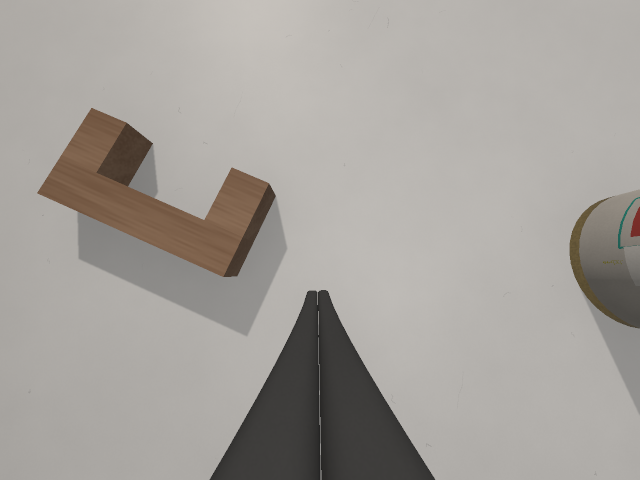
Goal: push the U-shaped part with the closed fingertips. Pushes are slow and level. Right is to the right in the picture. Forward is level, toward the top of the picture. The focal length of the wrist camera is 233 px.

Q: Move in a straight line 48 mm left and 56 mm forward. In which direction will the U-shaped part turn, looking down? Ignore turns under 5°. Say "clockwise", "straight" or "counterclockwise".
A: counterclockwise

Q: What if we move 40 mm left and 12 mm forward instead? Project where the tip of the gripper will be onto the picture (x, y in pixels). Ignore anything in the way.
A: (237, 274)

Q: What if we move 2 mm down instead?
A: (317, 298)
